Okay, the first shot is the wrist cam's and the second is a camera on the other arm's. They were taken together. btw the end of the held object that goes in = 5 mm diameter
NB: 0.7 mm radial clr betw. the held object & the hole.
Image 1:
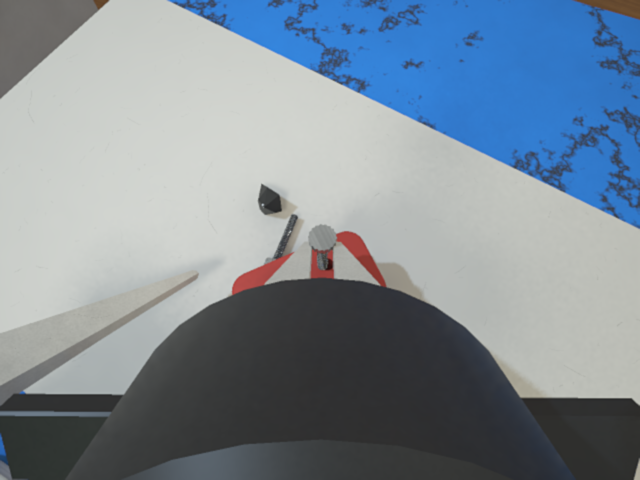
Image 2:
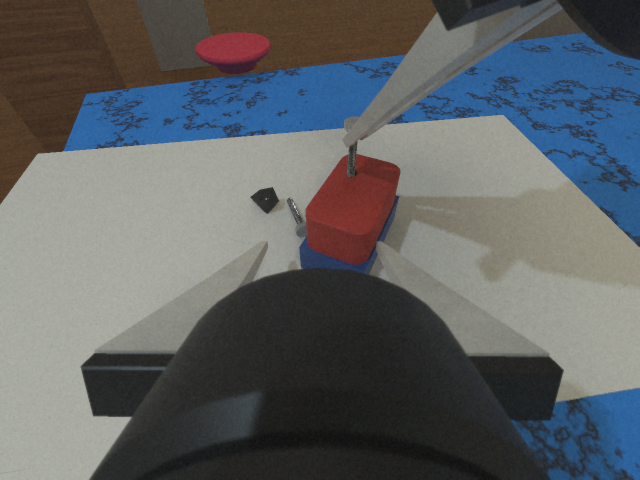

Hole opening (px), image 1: [327, 264]
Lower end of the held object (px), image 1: [322, 265]
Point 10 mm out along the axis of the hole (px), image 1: [327, 257]
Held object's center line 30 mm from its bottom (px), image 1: [322, 243]
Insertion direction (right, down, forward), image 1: [0.00, 0.38, 0.93]
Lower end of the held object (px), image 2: [350, 175]
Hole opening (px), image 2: [352, 173]
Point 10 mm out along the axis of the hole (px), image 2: [353, 160]
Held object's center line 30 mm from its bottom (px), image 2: [354, 132]
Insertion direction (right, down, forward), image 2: [0.01, 0.65, 0.76]
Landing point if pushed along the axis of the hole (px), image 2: [350, 175]
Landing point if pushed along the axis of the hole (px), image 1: [322, 265]

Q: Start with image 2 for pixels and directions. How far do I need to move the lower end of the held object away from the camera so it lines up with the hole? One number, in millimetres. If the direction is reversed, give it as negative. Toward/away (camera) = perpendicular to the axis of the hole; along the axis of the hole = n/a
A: +2.3
